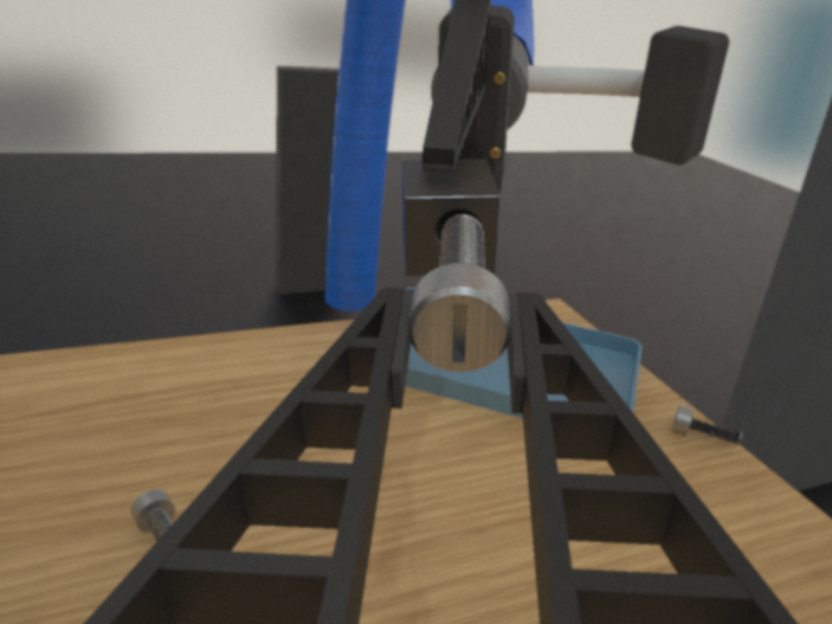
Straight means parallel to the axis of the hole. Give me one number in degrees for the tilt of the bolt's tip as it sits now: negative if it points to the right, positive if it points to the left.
-7°

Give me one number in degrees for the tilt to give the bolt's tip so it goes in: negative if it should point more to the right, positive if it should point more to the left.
+7°

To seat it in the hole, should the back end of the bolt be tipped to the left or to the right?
right

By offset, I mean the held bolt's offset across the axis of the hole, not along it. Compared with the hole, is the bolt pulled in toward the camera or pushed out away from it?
Pulled in

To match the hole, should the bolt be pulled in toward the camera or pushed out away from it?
Pushed out

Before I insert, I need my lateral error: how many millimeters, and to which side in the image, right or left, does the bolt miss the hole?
1.1 mm, right
